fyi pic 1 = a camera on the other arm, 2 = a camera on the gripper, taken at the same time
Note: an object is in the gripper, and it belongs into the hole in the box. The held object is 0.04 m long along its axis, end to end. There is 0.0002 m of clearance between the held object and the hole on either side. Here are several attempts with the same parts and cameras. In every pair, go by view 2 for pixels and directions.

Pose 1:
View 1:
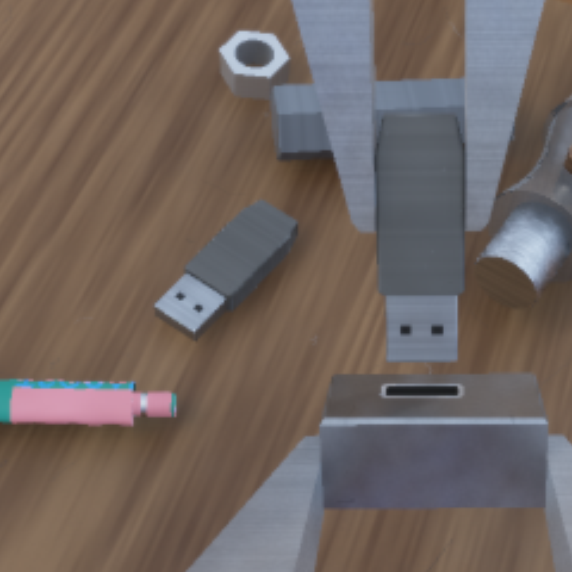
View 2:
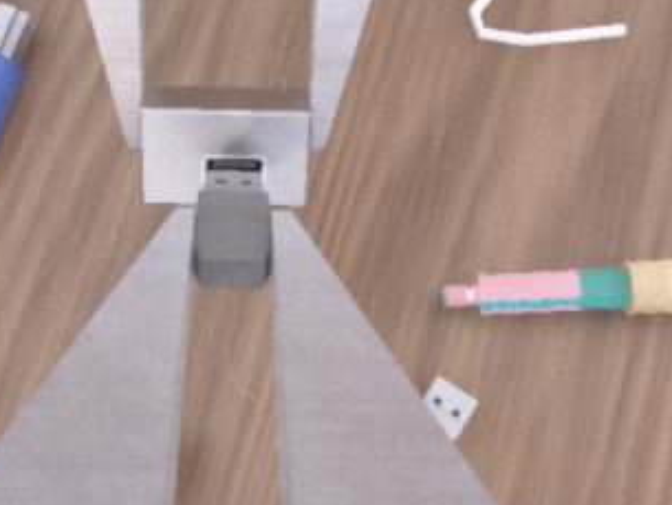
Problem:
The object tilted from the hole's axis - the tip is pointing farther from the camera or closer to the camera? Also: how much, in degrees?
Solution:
0 deg

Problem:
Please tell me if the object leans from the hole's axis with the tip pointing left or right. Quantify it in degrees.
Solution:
0 deg

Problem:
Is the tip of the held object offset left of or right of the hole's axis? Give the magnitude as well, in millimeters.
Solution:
0 mm

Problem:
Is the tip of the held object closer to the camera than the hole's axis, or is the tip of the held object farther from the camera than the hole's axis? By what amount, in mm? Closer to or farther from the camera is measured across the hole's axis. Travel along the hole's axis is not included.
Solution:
0 mm
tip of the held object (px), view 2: [233, 180]
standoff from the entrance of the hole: 6 mm

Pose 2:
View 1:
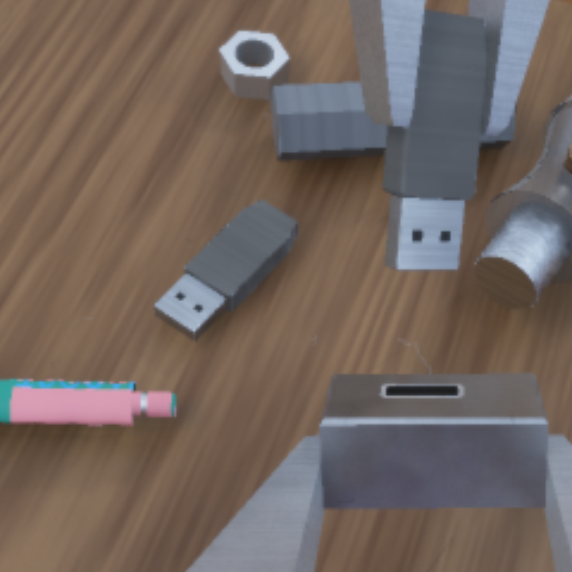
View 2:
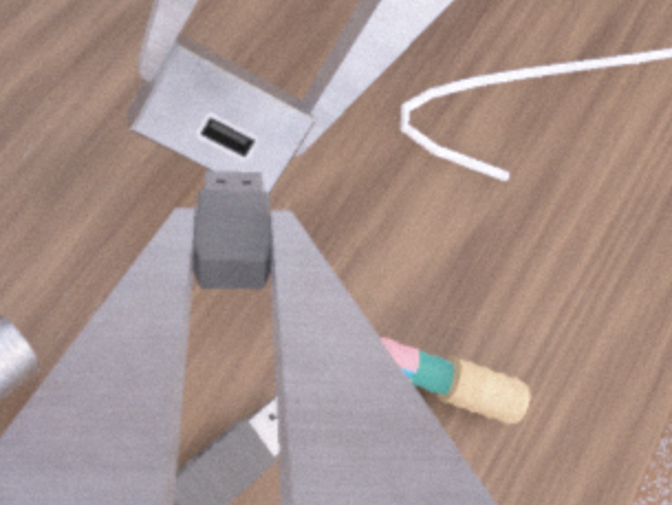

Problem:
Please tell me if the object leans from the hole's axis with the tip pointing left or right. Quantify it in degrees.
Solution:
8 deg right

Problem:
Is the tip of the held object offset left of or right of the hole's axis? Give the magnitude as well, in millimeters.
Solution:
2 mm left

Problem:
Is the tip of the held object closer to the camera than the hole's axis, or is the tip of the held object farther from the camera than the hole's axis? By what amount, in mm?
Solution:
2 mm farther
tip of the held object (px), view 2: [233, 180]
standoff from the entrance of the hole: 21 mm

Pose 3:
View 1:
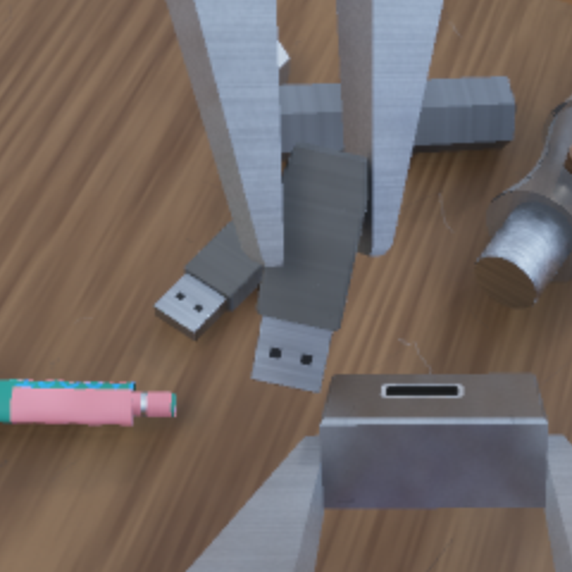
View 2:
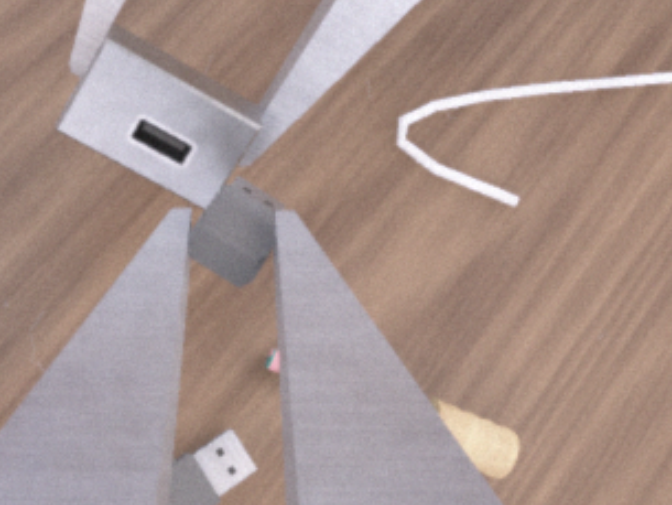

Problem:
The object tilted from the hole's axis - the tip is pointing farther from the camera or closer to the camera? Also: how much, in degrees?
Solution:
7 deg farther

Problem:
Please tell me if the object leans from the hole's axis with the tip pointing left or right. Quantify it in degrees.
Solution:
12 deg right

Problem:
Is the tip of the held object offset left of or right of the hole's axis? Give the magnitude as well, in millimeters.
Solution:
20 mm right

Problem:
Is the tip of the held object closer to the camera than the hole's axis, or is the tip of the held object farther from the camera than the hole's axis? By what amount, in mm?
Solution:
12 mm farther
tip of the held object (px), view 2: [257, 198]
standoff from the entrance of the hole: 2 mm

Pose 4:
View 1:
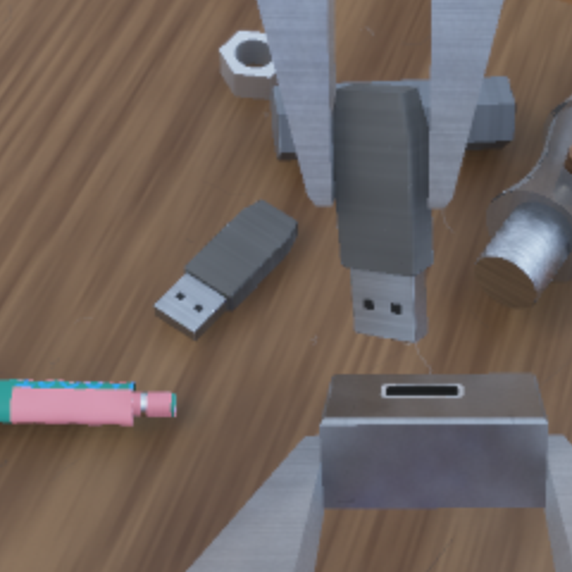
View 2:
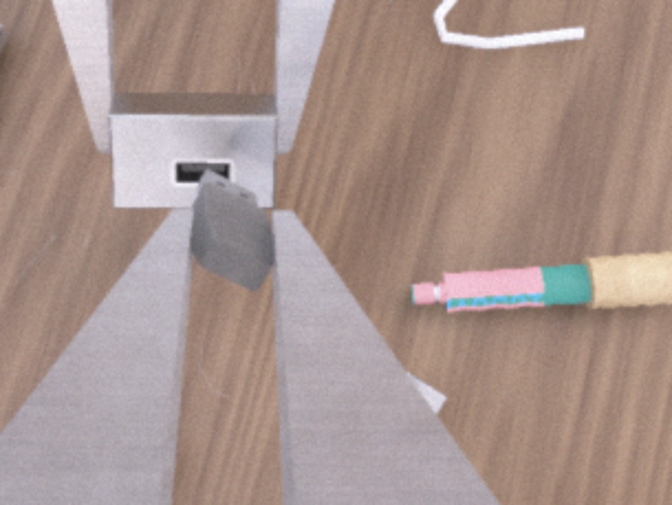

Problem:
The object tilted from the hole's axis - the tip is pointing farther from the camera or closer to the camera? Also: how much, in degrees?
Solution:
5 deg farther

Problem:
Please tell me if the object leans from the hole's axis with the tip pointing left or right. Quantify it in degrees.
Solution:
2 deg left

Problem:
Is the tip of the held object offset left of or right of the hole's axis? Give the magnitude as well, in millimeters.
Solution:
5 mm right

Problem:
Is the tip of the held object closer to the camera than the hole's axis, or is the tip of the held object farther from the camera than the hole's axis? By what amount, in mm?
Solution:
1 mm closer
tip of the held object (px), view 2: [226, 189]
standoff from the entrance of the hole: 11 mm

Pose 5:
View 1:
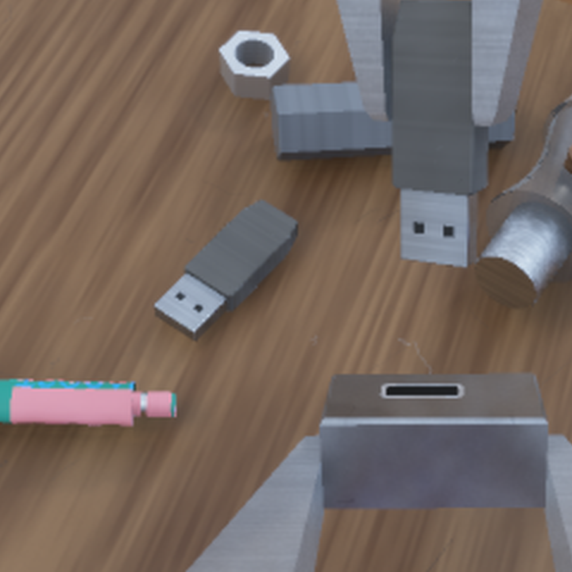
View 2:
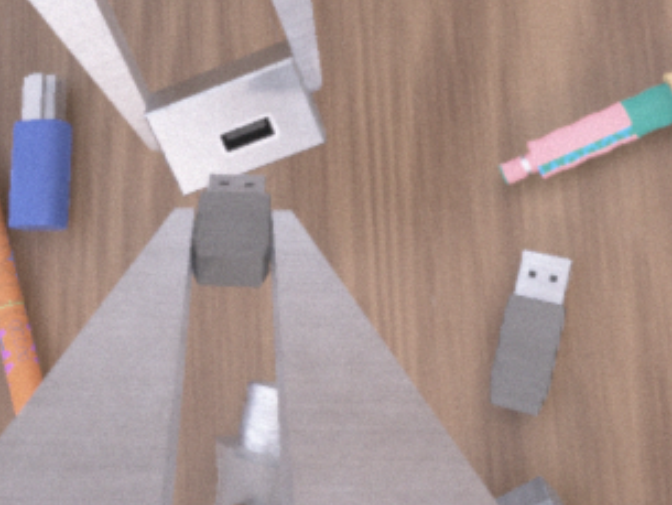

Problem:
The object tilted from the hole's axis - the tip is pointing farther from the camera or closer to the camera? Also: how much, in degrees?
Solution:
2 deg farther

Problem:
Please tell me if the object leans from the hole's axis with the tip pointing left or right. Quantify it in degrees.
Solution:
2 deg right

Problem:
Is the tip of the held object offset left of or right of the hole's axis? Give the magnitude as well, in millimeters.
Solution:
2 mm left

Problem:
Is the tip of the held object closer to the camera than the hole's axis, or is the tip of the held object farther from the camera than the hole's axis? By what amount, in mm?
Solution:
2 mm farther
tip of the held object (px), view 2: [237, 183]
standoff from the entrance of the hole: 23 mm

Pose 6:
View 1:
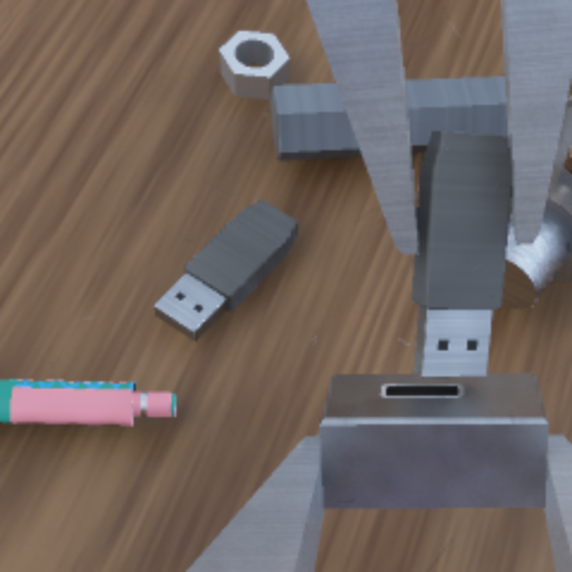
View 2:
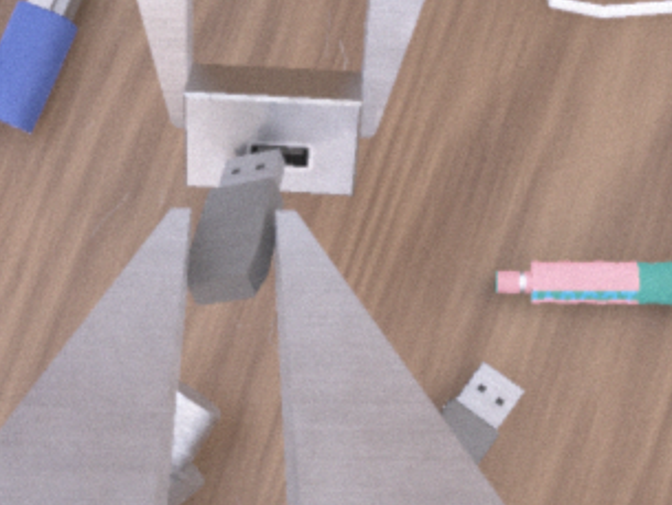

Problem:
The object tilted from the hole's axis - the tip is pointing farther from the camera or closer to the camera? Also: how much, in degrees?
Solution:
6 deg closer

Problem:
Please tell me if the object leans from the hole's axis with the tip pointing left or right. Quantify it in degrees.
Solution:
4 deg right

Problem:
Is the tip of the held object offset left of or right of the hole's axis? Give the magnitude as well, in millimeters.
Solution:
5 mm left

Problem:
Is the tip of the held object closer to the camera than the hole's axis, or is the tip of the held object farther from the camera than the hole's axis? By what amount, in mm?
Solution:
1 mm farther
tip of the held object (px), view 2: [255, 162]
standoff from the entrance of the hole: 3 mm
